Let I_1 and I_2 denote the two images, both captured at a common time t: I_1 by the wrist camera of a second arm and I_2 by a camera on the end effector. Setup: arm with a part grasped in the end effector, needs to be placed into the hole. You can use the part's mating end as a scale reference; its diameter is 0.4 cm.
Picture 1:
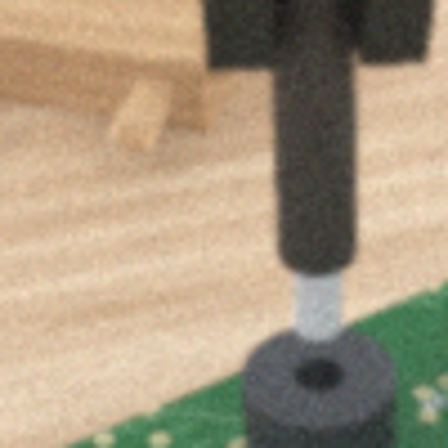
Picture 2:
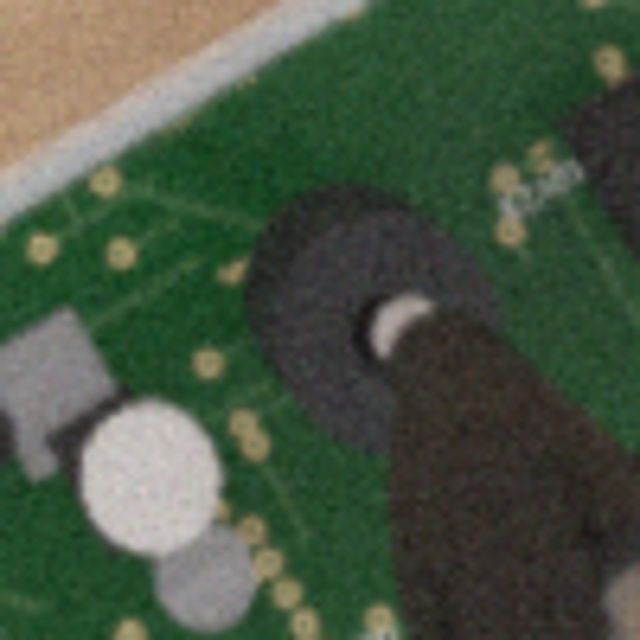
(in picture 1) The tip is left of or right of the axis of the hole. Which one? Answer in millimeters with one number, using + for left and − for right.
0.0
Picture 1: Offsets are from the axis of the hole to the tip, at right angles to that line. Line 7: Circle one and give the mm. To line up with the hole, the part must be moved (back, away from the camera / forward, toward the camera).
Forward, toward the camera, 1.0 mm
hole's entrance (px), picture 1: [319, 374]
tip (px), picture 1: [318, 324]
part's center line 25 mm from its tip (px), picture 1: [313, 64]
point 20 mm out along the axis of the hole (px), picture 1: [315, 177]
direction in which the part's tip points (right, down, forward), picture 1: [-0.02, 0.71, 0.70]
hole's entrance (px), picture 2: [388, 333]
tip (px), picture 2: [410, 335]
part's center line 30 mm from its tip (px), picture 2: [589, 514]
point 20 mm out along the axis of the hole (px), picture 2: [492, 440]
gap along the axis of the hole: 4.5 mm
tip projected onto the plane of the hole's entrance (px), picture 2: [389, 314]
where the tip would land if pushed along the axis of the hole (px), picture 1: [319, 366]
